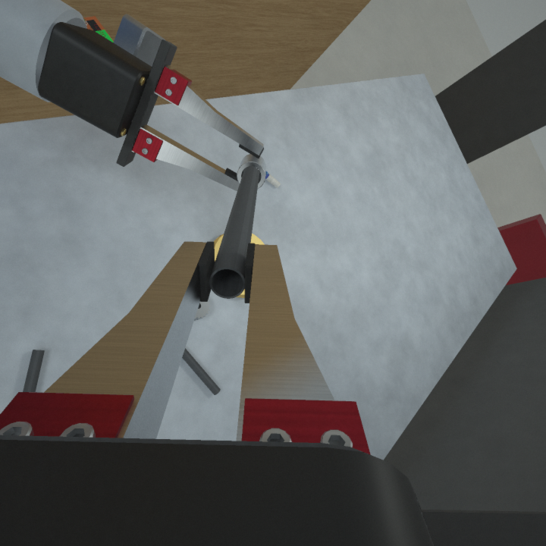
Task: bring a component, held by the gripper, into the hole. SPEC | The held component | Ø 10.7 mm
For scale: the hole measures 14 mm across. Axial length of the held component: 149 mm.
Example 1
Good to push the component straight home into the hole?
Not yet. Shift the component 3 mm toward the bottom of the picture. Then push it straight in.
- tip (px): (251, 174)
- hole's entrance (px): (251, 176)
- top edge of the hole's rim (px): (250, 166)
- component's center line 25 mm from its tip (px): (249, 182)
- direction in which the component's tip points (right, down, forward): [-0.01, -0.47, 0.88]
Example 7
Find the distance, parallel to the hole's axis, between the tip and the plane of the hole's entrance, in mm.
Can't tell exactly from nearly end-on: roughly 0 to 21 mm. A side view would settle it.
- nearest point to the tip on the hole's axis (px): (250, 179)
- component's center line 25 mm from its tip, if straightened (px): (249, 182)
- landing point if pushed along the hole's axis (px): (251, 171)
